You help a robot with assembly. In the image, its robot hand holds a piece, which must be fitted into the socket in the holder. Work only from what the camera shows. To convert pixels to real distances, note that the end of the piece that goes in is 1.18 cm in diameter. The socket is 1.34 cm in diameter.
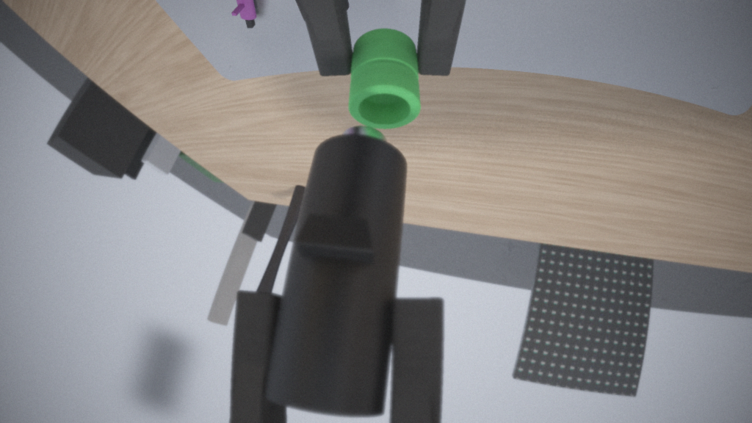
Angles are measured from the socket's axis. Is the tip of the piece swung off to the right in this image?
Yes.

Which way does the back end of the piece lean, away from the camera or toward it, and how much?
Toward the camera, 7.4 degrees.

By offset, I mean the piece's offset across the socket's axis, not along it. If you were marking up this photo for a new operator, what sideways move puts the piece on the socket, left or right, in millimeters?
Right, 4.9 mm

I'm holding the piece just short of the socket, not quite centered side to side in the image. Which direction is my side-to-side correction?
Rightward.

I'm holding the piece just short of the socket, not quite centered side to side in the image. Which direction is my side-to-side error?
Leftward.

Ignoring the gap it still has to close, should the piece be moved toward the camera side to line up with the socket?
Yes
